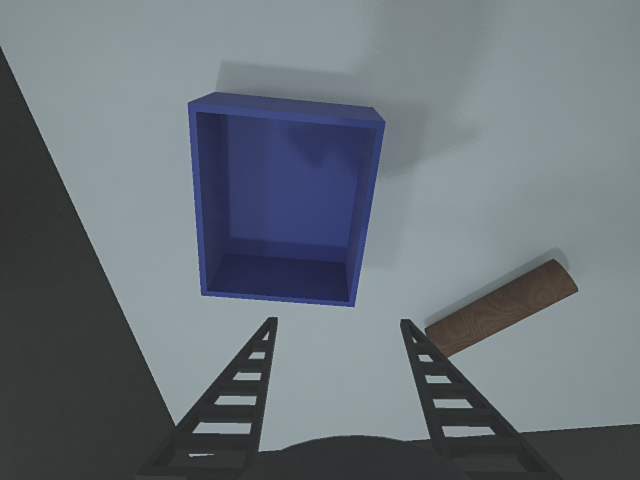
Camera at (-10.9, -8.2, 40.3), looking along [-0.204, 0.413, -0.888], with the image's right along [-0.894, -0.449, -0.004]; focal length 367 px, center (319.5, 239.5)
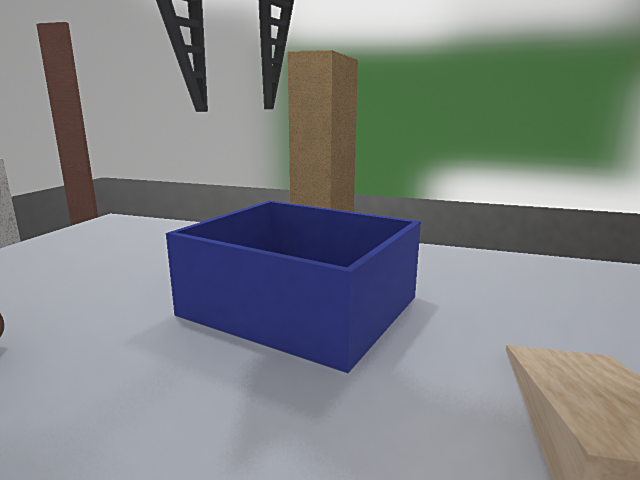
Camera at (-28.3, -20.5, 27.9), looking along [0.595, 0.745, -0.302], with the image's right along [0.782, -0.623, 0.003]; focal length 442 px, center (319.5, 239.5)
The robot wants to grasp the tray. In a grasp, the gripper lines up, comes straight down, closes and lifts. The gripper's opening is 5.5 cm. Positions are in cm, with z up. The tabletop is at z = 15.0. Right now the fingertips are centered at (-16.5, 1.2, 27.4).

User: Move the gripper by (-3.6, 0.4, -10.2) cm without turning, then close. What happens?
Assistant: It's held firmly, and lifts cleanly.

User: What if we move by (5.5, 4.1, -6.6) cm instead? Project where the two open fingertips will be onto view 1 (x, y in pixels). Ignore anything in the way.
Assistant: (181, 266) and (269, 267)

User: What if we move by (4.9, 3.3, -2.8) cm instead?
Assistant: (172, 297) and (277, 299)

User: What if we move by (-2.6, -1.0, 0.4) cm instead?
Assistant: (339, 331) and (463, 333)
